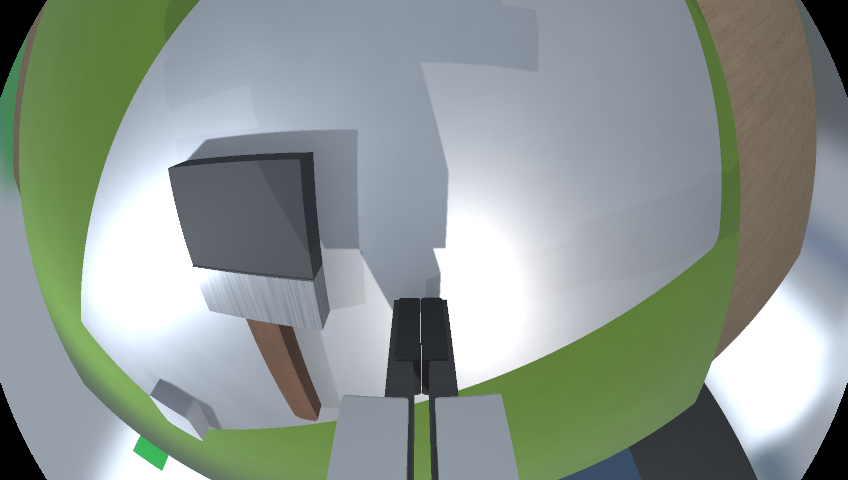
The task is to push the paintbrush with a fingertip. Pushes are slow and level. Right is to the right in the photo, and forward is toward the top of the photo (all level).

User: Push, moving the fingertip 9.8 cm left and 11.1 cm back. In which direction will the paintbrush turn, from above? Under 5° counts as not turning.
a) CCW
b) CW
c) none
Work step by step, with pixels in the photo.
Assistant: The push goes from (420, 318) to (290, 416).
In the photo, it goes mostly left.
The center of mass is at (262, 301). Projected to the push's height, it's at (259, 304).
The push's line passes below the center of mass.
Pushing left, below the center of mass, turns it clockwise.
Answer: b
